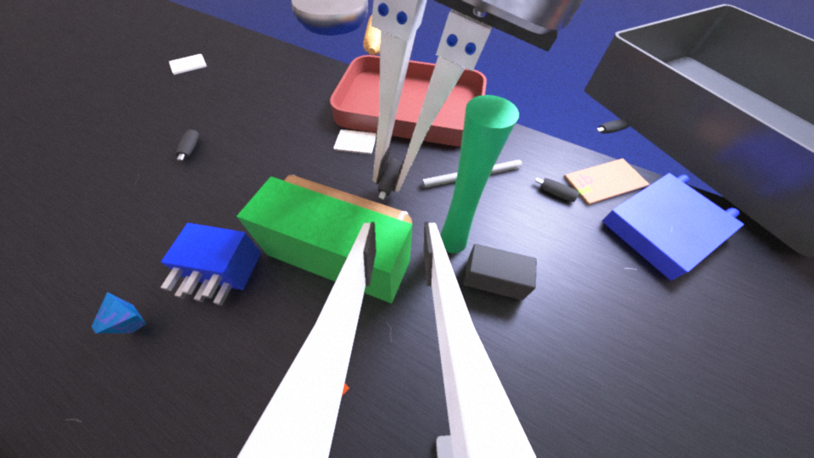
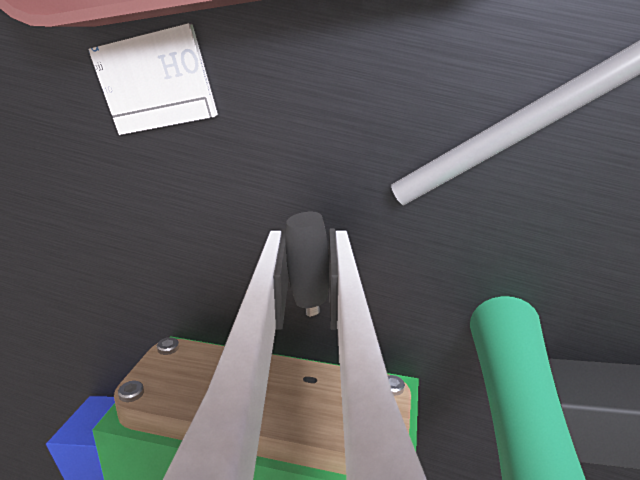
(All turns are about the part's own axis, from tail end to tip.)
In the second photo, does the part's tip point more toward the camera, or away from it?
Away
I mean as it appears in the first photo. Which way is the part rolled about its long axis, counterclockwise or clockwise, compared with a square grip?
Clockwise
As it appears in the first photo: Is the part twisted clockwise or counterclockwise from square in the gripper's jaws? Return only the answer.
Clockwise
